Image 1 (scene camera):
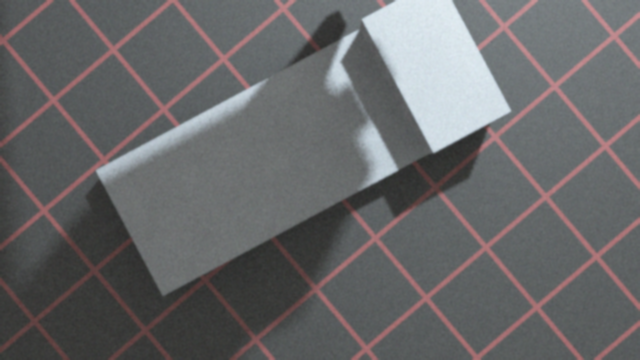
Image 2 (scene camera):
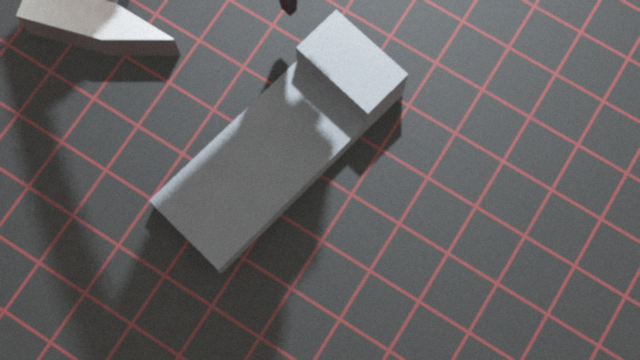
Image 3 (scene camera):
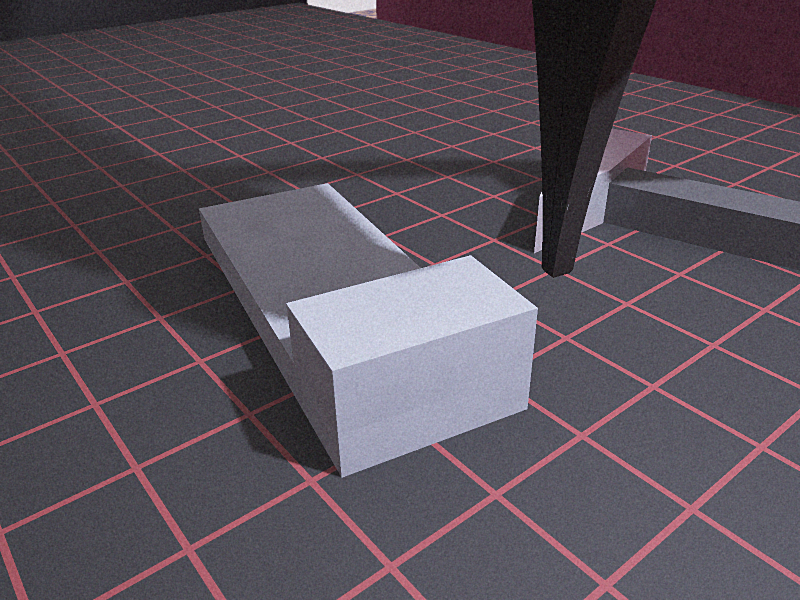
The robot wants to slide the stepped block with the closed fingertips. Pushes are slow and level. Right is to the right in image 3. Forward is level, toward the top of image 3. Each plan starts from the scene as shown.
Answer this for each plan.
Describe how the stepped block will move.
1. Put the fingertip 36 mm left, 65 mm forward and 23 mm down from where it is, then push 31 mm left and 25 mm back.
It slides, and turns counterclockwise by about 10° (seen from above).
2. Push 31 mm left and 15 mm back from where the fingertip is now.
It slides, and turns clockwise by about 10° (seen from above).
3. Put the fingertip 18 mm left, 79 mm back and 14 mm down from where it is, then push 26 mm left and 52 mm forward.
It slides along with almost no turn.
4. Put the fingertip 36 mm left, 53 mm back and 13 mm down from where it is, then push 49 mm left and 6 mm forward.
It slides, and turns clockwise by about 15° (seen from above).
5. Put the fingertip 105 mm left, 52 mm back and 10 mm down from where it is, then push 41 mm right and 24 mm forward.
It slides, and turns counterclockwise by about 5° (seen from above).
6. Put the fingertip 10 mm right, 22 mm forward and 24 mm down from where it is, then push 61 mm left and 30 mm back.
It slides, and turns clockwise by about 20° (seen from above).
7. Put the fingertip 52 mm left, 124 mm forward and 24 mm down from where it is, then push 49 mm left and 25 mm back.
It slides, and turns counterclockwise by about 15° (seen from above).
